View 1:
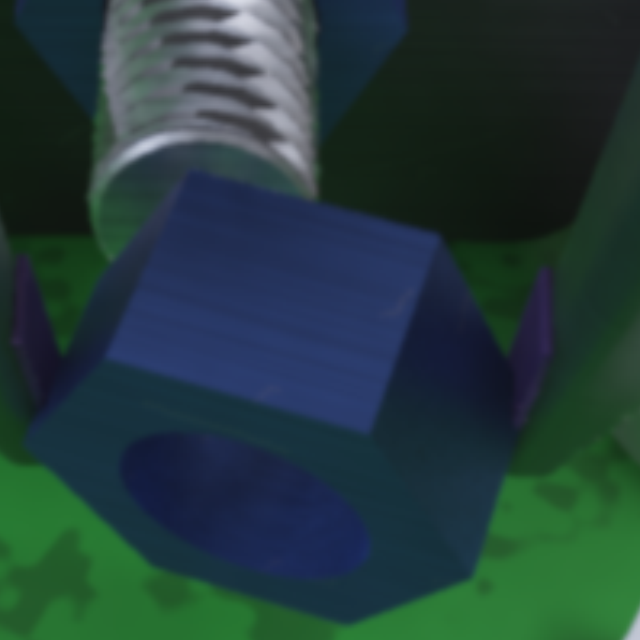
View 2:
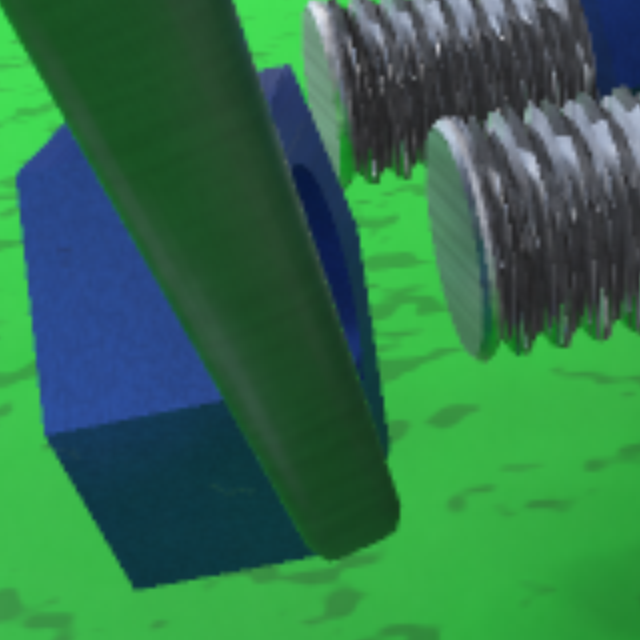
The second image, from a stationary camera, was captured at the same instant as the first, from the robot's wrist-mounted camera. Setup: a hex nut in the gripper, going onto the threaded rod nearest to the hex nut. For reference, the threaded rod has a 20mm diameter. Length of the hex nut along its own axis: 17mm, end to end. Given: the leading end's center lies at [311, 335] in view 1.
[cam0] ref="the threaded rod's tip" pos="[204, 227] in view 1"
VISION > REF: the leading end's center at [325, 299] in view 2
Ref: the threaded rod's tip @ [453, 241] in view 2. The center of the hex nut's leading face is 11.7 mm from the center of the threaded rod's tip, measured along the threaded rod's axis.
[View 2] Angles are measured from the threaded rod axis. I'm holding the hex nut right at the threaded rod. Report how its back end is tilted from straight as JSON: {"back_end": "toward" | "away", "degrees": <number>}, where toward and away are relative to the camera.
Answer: {"back_end": "away", "degrees": 20}
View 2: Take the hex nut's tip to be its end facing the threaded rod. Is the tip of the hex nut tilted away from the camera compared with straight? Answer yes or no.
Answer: no
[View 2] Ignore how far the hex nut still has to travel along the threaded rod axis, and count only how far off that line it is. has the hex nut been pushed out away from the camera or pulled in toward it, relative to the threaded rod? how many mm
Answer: pulled in toward the camera, 9 mm
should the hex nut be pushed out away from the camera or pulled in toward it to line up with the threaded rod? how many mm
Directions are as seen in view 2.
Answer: pushed out away from the camera, 9 mm
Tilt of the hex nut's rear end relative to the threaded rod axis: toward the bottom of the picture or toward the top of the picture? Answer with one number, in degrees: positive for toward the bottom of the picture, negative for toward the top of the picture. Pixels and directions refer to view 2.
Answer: 1
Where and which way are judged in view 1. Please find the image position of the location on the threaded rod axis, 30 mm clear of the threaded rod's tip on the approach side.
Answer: [193, 519]
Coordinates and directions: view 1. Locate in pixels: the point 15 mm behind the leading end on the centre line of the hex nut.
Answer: [251, 489]
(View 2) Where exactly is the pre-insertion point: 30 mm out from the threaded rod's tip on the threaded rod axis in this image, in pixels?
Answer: [67, 309]
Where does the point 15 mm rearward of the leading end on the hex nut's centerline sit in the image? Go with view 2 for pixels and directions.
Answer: [131, 338]
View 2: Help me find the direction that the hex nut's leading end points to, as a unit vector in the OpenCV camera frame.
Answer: [0.97, -0.20, -0.11]
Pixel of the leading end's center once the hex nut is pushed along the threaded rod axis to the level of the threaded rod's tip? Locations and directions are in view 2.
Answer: [479, 271]
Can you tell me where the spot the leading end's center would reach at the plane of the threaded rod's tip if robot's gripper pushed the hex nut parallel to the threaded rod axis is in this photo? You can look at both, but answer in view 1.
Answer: [309, 229]
